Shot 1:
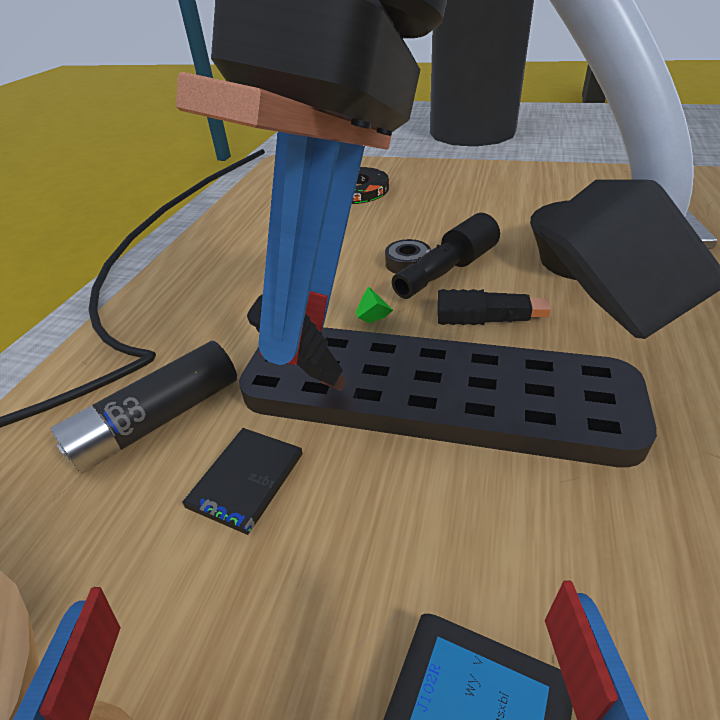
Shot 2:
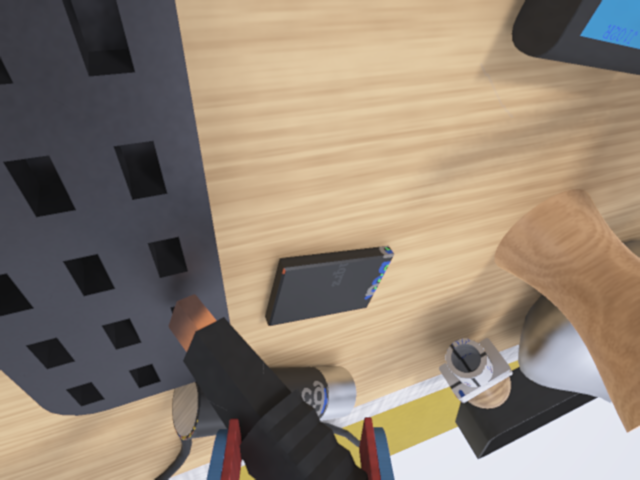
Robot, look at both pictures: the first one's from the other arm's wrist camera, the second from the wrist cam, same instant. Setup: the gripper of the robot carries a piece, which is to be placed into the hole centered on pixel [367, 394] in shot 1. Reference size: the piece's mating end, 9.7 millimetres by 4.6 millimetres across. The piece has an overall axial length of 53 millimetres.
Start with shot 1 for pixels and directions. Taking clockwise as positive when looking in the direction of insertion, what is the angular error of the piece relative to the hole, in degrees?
21°
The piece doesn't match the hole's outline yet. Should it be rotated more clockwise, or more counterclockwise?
It should be rotated more counterclockwise.
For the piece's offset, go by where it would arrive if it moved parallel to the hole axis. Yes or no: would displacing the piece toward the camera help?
Yes
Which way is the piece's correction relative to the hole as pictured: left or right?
Right
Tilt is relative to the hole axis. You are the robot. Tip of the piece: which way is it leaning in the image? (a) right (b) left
a
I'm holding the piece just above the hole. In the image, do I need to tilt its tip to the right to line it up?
No
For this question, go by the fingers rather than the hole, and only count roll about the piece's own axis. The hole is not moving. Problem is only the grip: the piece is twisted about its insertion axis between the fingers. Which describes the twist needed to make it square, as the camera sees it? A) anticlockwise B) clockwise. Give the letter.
A
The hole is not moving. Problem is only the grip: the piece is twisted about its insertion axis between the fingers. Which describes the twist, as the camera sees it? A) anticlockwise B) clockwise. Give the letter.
B
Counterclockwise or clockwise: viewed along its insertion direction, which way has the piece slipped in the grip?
It has slipped clockwise in the grip.
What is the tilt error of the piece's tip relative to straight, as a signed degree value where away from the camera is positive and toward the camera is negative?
+18°
